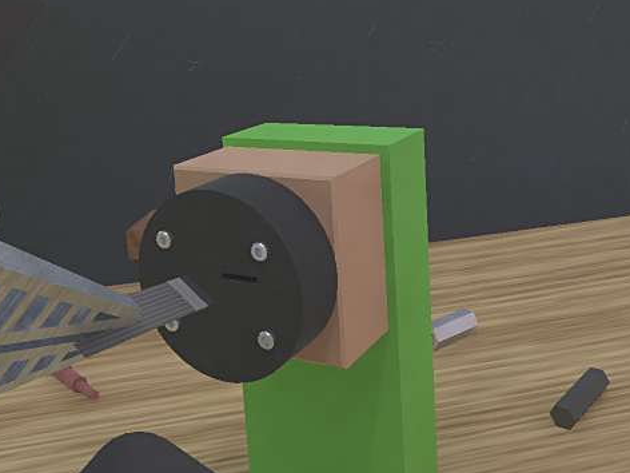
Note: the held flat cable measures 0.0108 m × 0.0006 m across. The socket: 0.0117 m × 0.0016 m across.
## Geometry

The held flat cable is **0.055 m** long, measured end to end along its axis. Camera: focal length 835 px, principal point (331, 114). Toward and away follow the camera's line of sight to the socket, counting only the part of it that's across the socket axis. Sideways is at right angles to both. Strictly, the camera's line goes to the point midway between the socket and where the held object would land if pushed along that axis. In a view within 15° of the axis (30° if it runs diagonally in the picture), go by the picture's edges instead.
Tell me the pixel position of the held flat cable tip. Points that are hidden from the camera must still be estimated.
(200, 289)
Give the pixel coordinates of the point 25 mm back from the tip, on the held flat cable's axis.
(148, 308)
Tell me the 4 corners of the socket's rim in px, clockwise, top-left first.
(221, 273), (256, 278), (256, 283), (221, 278)
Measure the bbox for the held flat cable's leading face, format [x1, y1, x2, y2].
[185, 274, 215, 304]
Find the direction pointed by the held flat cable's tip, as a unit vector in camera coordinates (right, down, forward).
[0.34, 0.02, 0.94]
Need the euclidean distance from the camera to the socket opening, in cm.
24.0 cm
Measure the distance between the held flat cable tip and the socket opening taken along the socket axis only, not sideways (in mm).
16.0 mm
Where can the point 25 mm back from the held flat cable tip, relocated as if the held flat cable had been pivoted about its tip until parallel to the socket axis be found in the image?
(135, 326)
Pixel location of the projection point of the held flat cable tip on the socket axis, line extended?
(204, 298)
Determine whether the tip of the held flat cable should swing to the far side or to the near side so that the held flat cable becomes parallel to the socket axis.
near side
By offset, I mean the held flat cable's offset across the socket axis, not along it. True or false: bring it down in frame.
True
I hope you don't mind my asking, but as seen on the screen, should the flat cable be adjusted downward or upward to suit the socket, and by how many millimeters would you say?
Downward, 2.6 mm
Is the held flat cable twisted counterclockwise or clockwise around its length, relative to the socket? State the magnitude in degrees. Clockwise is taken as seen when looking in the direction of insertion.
clockwise, 37 degrees
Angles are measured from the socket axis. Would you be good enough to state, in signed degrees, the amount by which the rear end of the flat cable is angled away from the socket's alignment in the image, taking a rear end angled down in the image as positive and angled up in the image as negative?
-5°
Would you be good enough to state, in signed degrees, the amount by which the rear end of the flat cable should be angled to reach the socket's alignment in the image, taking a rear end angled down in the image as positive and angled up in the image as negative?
+5°
